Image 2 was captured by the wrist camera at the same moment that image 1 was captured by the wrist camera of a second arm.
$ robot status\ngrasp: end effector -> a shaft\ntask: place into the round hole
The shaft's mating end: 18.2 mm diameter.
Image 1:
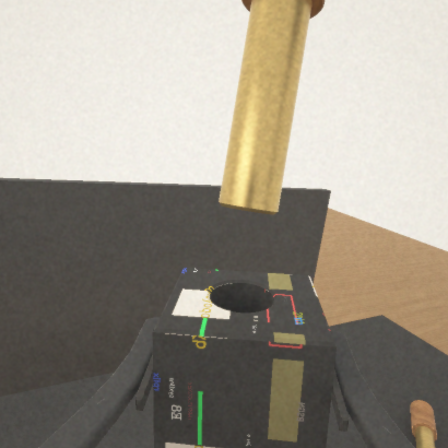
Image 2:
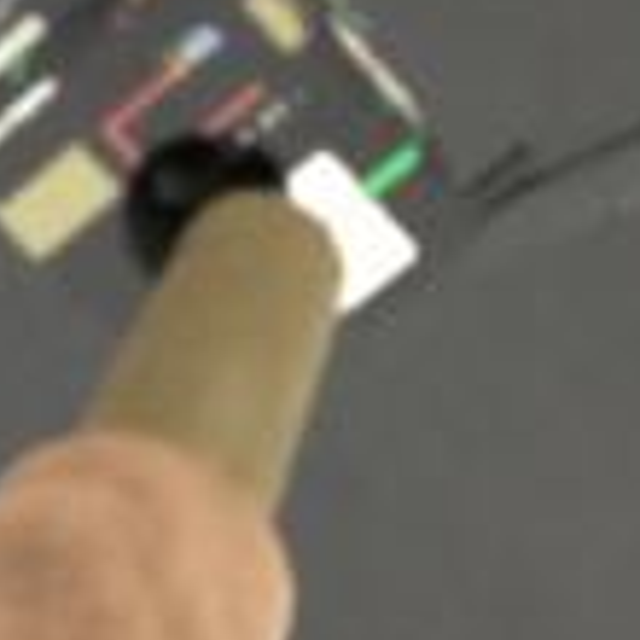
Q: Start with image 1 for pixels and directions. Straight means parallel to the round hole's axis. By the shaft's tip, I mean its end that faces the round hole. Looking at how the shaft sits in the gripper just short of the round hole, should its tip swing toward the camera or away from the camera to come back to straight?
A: Its tip should swing 12° away from the camera.

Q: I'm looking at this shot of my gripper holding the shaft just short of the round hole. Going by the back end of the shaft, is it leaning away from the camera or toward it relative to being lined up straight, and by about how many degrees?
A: Away from the camera, 12°

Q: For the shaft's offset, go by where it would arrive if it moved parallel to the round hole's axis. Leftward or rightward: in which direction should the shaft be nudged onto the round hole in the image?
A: Leftward

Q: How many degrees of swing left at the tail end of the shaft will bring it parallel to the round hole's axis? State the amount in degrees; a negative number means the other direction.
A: +7

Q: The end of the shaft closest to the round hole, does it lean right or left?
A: It leans left.

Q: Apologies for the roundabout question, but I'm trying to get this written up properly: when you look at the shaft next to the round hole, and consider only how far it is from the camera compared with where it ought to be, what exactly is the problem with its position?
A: It's too close to the camera
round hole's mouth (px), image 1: (241, 294)
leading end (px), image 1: (247, 210)
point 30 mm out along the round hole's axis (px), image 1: (245, 209)
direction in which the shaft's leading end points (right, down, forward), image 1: [-0.16, 0.99, 0.01]
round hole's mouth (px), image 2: (208, 215)
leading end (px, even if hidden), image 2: (264, 265)
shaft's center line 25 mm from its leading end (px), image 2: (222, 363)
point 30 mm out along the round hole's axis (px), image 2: (220, 302)
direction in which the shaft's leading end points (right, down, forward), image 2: [0.34, -0.34, 0.87]
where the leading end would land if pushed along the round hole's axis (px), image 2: (246, 177)
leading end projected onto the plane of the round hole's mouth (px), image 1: (243, 304)

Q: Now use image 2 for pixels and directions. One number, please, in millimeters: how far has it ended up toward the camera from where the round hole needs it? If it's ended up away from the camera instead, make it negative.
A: +4.1 mm

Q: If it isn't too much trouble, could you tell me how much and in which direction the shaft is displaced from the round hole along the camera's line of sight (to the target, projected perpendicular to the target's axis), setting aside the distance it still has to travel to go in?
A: 4.1 mm toward the camera
